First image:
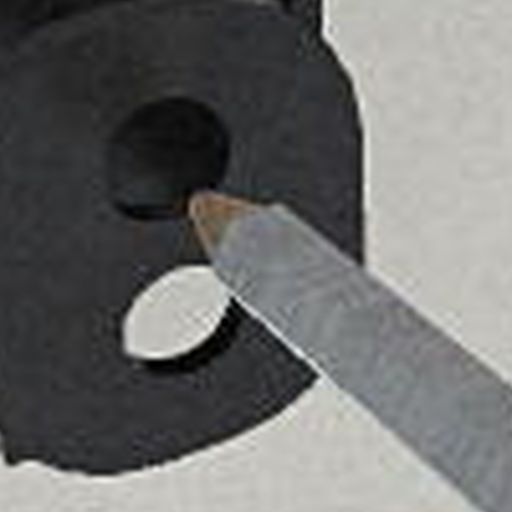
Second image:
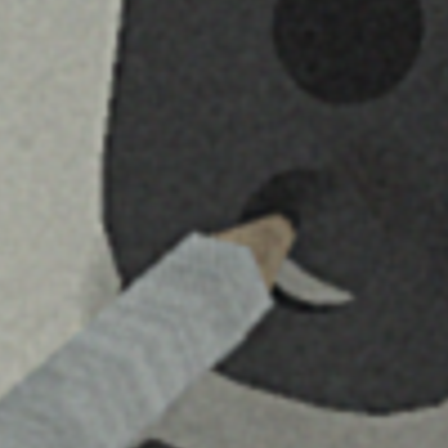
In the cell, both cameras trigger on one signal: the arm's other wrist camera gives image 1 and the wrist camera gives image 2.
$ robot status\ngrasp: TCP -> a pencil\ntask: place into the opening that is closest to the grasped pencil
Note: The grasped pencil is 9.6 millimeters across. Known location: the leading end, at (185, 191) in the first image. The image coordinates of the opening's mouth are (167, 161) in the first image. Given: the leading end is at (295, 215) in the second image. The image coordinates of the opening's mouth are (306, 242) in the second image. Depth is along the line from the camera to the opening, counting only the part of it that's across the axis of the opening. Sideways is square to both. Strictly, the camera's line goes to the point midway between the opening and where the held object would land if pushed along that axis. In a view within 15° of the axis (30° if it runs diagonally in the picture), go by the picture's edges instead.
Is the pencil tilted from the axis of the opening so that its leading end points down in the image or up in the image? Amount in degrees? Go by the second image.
up, 8°
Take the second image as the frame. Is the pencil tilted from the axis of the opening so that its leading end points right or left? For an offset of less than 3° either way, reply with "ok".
ok
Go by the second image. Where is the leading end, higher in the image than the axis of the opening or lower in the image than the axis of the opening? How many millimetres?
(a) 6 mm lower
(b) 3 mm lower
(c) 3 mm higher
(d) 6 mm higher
c
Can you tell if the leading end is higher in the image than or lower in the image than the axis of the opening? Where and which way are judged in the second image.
higher
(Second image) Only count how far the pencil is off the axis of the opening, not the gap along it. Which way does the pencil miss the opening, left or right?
left
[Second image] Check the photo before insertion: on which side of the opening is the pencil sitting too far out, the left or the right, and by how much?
The left, 1 mm
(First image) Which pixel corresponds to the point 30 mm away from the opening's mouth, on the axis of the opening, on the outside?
(323, 335)
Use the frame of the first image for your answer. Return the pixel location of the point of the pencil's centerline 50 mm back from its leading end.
(474, 433)
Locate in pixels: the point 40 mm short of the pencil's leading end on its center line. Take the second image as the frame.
(64, 425)
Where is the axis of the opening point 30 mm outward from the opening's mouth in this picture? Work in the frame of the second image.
(154, 345)
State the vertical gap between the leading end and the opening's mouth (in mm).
2 mm
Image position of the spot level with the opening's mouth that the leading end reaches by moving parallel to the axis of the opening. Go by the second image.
(302, 211)
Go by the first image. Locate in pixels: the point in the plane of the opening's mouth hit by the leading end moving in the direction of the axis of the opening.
(178, 183)
